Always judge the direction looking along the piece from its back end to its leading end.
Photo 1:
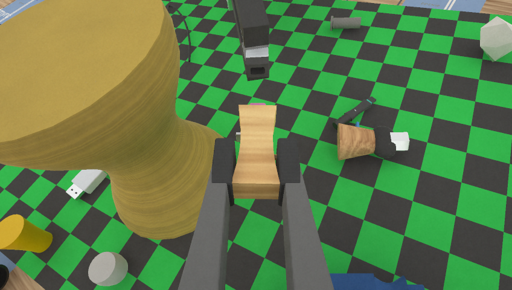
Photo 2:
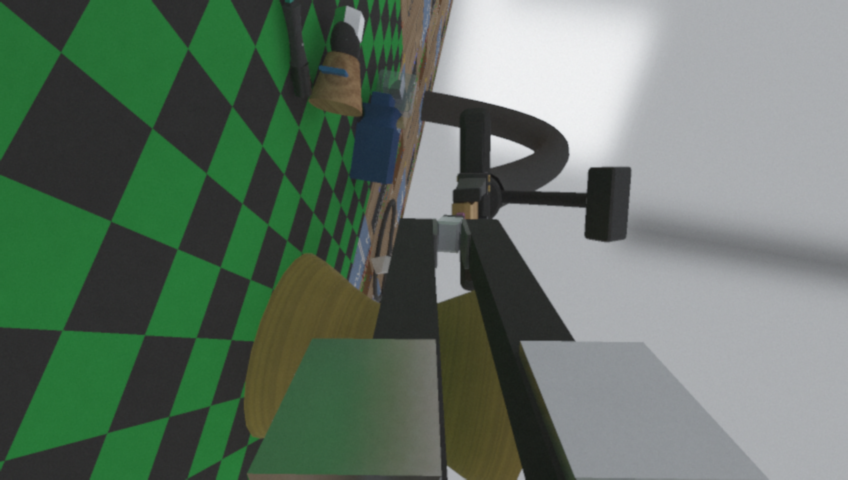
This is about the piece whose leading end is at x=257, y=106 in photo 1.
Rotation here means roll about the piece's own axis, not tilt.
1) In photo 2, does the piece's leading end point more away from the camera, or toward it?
toward
